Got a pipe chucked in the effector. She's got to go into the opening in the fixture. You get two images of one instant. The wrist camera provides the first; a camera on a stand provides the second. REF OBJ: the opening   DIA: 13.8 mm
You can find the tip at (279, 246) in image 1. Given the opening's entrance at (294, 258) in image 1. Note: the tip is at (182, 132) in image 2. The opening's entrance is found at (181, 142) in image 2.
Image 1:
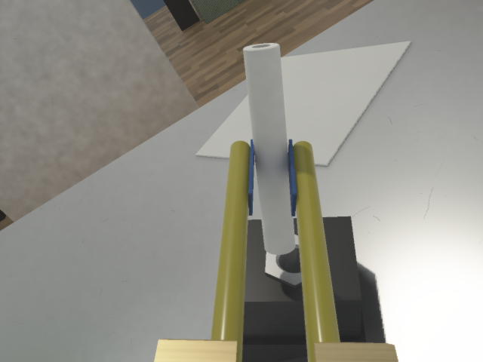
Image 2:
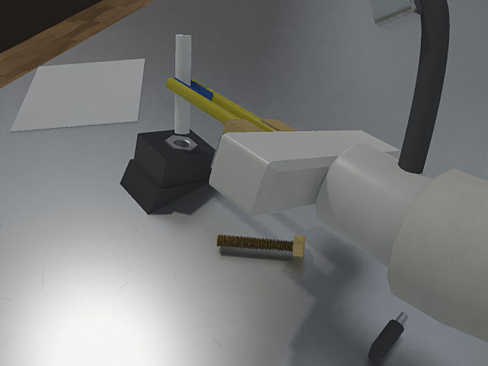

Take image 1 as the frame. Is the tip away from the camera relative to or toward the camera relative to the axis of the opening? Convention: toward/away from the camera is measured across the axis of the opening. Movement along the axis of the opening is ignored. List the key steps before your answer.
Image 1: tip at (279, 246), opening at (294, 258)
Image 2: tip at (182, 132), opening at (181, 142)
Let g be the gap along the axis, d the offset away from image 1's camera, and s the offset to the right in image 1
s ≈ -5.5 mm
In image 1 it looks 5.1 mm out along the axis: 0.66 g + 0.75 d + 0.02 s = 5.1
In image 2 it looks 8.2 mm out along the axis: 0.9 g + 0.32 d + 0.3 s = 8.2
Solving: g = 12.3 mm, d = -3.9 mm
Final answer: Toward
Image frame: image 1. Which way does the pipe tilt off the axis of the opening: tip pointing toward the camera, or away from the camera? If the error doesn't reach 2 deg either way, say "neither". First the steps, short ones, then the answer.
If it were straight, the pipe would be seen about 43° from end-on
It's seen about 59° from end-on
Its back end leans 59 - 43 = 16° away from the camera, so its tip points toward the camera
Final answer: Toward
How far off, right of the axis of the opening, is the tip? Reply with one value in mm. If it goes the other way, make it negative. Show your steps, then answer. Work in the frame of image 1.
Tip at (279, 246), opening at (294, 258)
Gap along the axis ≈ 12.3 mm
Pushed straight in, it lands at (282, 266)
Its miss has a component of 13.2 px left
Scale that way ≈ 2.42 px/mm
Offset = 13.2 / 2.42 = 5.5 mm
Final answer: -5.5
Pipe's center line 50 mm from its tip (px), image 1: (268, 125)
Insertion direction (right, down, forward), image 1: [0.13, 0.77, 0.63]
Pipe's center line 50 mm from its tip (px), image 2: (183, 71)
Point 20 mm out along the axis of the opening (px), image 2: (185, 121)
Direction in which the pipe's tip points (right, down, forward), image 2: [-0.06, 0.95, 0.31]
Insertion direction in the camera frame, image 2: [-0.24, 0.85, 0.48]
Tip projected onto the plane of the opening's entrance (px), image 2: (179, 145)
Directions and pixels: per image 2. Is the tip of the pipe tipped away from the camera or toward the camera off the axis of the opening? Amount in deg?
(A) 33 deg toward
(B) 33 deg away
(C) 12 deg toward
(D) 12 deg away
C
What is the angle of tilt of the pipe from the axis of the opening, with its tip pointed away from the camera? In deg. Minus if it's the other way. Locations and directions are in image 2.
-12
